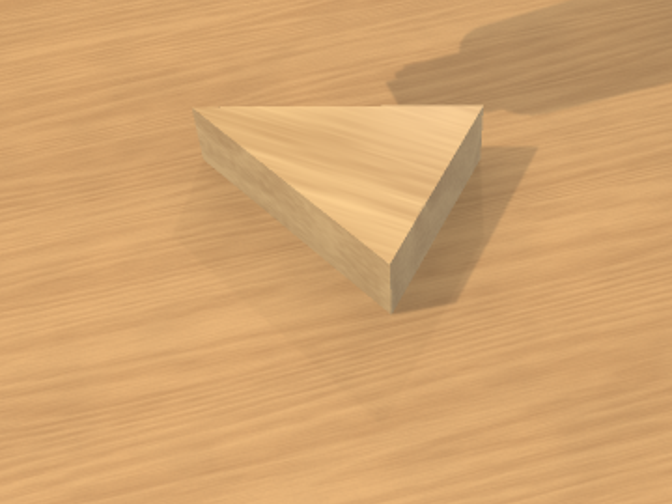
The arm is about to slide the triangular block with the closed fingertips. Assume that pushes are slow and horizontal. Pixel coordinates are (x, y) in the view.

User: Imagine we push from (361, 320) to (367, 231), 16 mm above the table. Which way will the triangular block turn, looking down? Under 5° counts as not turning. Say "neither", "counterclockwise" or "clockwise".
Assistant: counterclockwise
